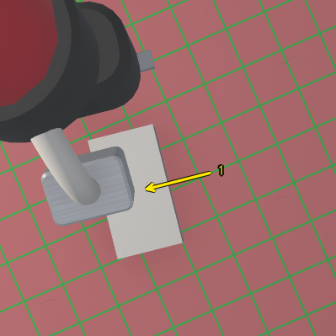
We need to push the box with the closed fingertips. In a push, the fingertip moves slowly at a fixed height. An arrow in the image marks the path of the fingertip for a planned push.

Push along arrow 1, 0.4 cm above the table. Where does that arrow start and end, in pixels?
From [209, 173] to [146, 189]

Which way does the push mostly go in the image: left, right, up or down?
left

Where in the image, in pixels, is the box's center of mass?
[136, 191]

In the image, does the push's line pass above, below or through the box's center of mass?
Through it

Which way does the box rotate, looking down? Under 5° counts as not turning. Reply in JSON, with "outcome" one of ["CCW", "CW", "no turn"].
{"outcome": "no turn"}
